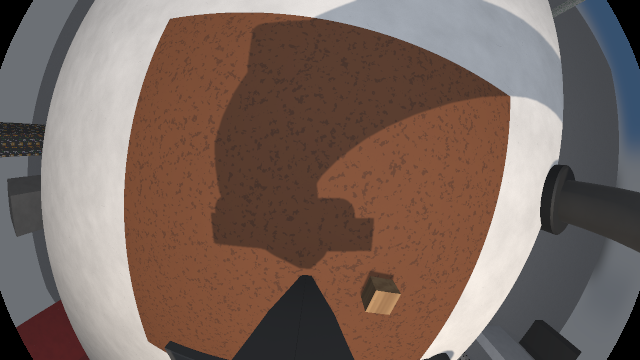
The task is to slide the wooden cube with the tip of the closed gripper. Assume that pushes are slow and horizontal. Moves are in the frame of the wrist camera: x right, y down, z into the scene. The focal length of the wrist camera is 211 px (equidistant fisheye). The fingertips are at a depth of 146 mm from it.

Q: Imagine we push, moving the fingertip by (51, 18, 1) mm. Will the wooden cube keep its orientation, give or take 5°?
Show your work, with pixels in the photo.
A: The push goes from (306, 277) to (371, 294).
In the photo, it goes mostly right.
The center of mass is at (379, 295).
The push's line passes through the center of mass.
Pushing right, through the center of mass, slides it with almost no turn.
Answer: Yes
